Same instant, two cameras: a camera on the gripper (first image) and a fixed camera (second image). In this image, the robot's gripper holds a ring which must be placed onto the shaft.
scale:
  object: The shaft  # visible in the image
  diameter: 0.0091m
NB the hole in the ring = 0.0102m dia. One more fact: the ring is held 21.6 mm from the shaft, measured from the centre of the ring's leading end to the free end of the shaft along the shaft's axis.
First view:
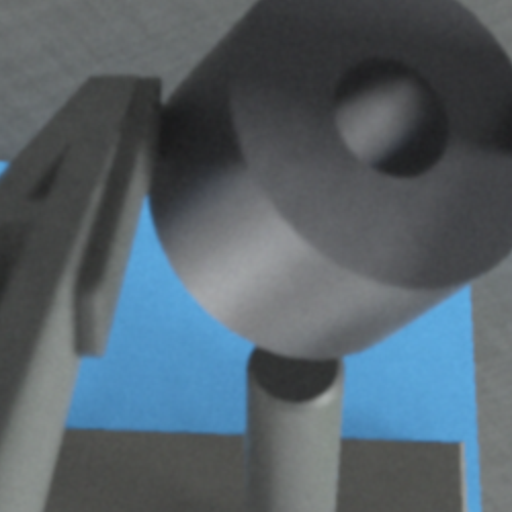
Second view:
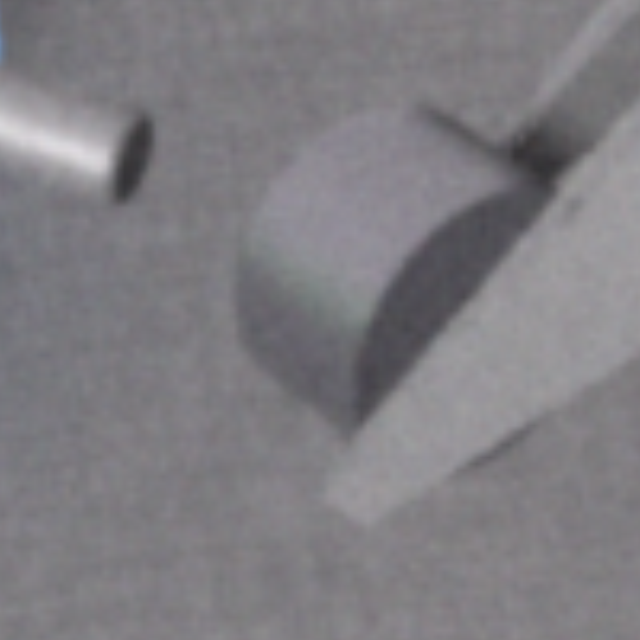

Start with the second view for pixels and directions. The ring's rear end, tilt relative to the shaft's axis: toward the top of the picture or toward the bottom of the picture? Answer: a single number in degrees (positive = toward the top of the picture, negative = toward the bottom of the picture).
-12
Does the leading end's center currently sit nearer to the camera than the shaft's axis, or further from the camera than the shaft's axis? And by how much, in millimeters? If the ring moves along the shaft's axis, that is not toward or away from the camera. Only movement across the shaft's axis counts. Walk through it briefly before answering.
The second view: leading end at (359,246), shaft at (133,161)
The first view: leading end at (295,197), shaft at (295,365)
Let g be the gap along the axis, d the offset away from the second view's camera, and s the offset downward in the second view
s ≈ 0.5 mm
In the second view it looks 20.9 mm out along the axis: 0.94 g + 0.34 d = 20.9
In the first view it looks -0.6 mm across the axis (right is positive): -0.59 d + 0.8 s = -0.6
Solving: g = 21.6 mm, d = 1.7 mm
=> 1.7 mm further
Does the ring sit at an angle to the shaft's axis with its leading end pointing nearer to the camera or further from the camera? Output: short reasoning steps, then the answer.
If it were straight, the ring would be seen about 74° from end-on
It's seen about 49° from end-on
Its rear end leans 74 - 49 = 25° nearer to the camera, so its leading end points further from the camera
=> further
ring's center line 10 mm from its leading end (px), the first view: (350,151)
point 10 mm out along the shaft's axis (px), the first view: (298,298)
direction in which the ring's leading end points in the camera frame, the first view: [-0.46, 0.52, 0.72]
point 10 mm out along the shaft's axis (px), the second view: (235,196)
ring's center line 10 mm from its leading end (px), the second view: (431,297)
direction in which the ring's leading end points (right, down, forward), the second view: [-0.63, -0.48, 0.60]
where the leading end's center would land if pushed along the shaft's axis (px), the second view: (137,168)
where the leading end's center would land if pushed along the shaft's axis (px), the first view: (289,348)
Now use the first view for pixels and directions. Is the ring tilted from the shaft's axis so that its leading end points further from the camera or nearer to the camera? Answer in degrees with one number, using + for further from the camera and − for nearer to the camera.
14
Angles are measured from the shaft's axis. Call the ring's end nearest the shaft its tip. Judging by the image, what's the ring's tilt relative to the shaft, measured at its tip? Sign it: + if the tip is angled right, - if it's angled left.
-25°
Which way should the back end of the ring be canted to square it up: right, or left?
It should be canted left.
